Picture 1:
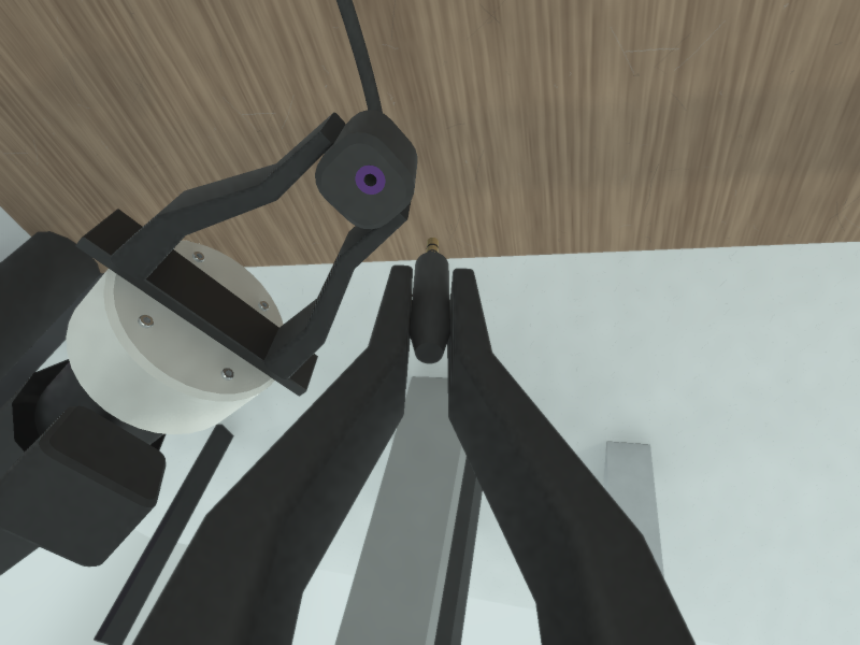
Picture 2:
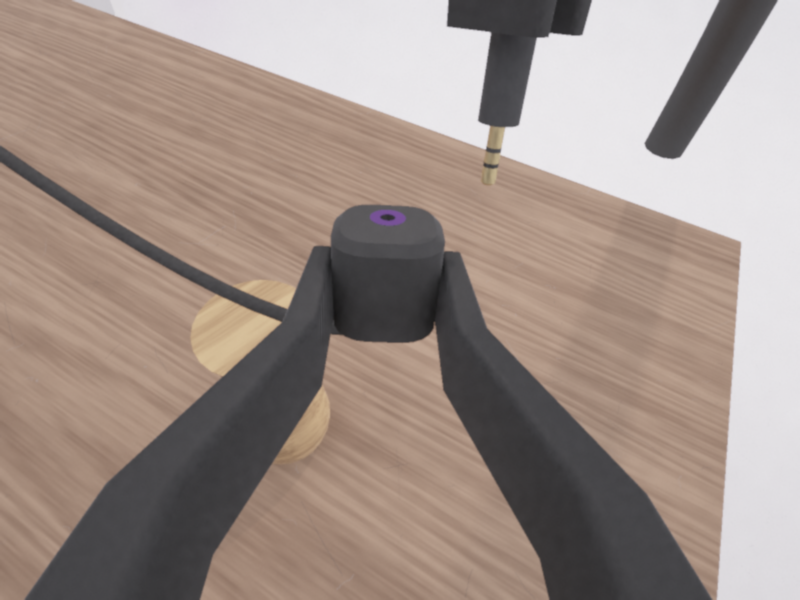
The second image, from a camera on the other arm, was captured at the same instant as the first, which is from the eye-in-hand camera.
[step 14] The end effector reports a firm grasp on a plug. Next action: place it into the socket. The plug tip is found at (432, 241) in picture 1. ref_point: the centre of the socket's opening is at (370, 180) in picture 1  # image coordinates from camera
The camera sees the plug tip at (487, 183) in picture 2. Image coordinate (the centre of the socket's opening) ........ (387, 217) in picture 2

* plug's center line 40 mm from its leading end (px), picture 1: (430, 326)
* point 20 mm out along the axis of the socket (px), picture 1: (360, 209)
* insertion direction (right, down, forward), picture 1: [0.02, -0.61, 0.79]
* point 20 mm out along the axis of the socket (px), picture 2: (391, 131)
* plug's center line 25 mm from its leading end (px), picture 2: (508, 65)
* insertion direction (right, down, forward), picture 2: [-0.06, 0.81, 0.58]
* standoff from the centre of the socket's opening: 8 mm
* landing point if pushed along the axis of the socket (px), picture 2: (481, 215)
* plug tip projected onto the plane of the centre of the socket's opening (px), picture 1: (433, 228)
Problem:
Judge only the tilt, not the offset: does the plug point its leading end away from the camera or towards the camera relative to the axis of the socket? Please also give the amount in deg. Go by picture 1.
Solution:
0°
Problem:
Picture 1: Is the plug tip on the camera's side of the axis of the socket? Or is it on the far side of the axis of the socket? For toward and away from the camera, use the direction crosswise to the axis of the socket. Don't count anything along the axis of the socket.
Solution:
far side
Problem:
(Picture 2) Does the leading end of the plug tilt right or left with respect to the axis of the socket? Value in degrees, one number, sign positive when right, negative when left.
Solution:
0
